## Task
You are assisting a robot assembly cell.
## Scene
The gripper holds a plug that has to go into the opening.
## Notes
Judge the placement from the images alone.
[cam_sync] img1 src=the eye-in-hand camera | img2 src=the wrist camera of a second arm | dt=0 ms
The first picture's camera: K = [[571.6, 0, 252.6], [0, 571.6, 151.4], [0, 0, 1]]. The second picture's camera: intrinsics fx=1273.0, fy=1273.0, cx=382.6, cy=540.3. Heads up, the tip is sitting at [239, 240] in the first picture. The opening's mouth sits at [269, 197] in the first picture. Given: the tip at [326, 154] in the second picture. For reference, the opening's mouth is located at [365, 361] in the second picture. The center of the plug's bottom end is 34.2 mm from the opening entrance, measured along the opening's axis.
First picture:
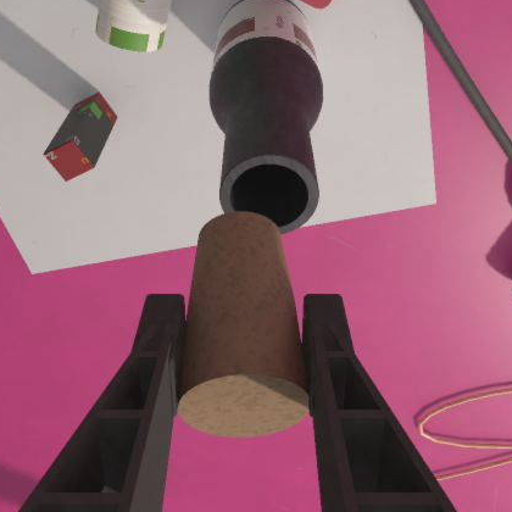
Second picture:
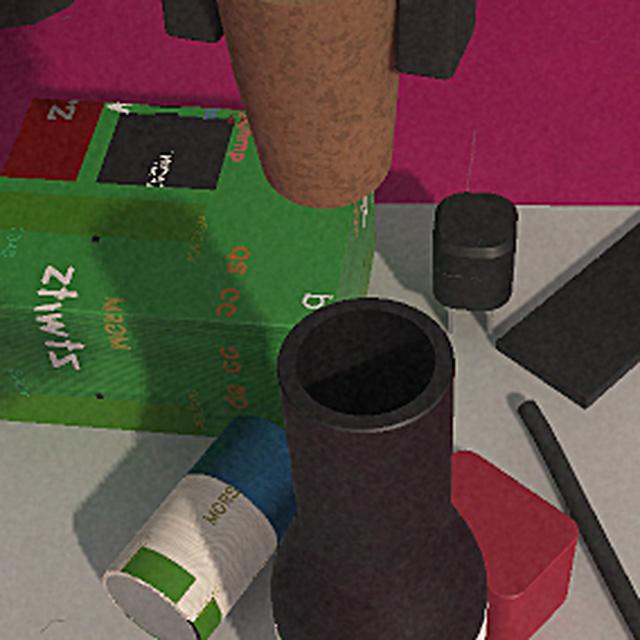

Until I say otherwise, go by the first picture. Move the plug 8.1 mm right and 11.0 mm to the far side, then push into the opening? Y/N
No. Tilt the plug's tail end 3° left and 10° to the near side, pivoting on its tip. Then make that move, and slide it straight in.
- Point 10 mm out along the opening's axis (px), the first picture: [269, 216]
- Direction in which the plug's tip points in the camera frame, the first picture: [-0.04, -0.65, 0.76]
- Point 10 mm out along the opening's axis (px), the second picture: [363, 321]
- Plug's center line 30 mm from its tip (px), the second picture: [311, 6]
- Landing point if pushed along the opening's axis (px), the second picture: [338, 307]
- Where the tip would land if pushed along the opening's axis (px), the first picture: [242, 167]

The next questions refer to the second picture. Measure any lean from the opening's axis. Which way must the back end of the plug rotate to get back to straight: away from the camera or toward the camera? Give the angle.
Away from the camera, 10°

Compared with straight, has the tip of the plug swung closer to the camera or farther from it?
farther
